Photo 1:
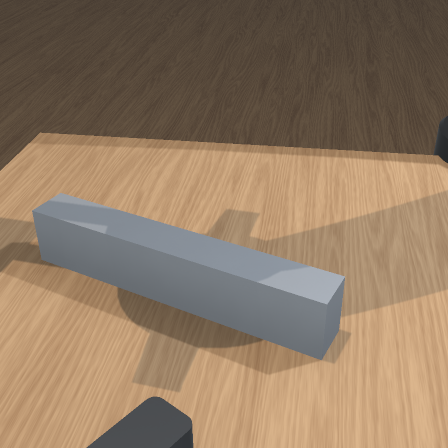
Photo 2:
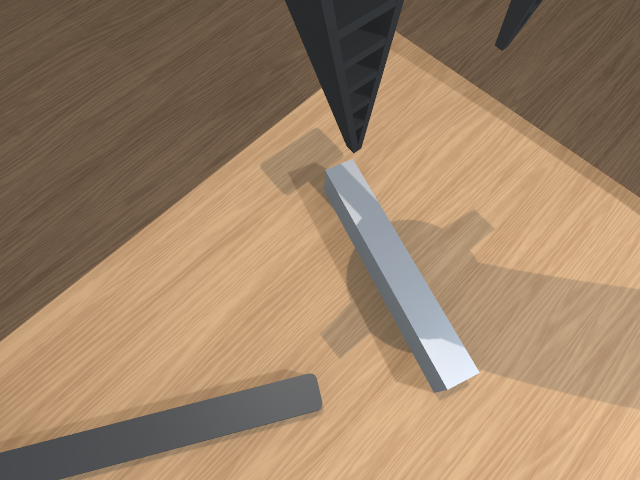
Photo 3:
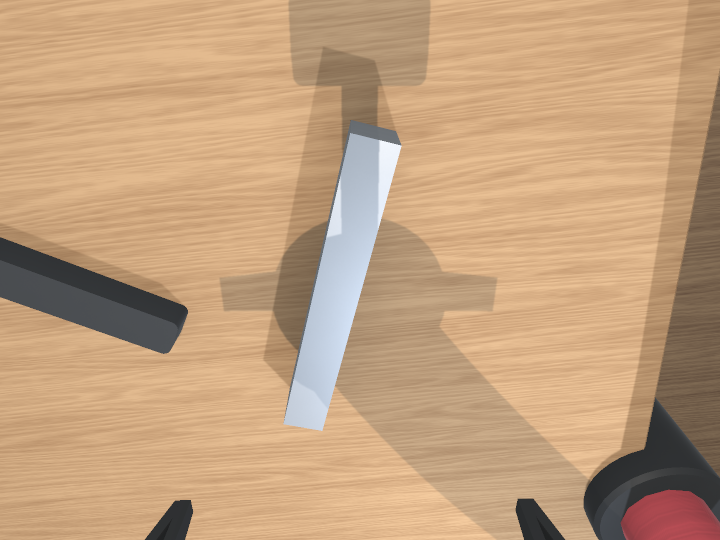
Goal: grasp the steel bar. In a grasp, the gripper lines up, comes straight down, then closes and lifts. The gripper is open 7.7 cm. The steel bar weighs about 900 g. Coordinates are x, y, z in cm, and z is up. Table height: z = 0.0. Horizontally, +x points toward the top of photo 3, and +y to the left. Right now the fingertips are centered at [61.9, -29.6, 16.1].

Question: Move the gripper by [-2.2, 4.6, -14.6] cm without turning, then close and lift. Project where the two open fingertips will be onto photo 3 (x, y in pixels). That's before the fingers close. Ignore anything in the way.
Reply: [192, 290] and [340, 290]

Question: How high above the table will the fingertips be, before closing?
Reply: 1.5 cm

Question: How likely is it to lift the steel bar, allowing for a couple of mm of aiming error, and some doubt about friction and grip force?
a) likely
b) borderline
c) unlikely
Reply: c

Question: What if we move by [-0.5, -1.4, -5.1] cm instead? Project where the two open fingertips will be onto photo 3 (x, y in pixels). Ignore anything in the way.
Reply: [282, 380] and [512, 380]

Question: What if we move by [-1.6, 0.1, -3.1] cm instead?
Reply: [227, 453] and [476, 451]
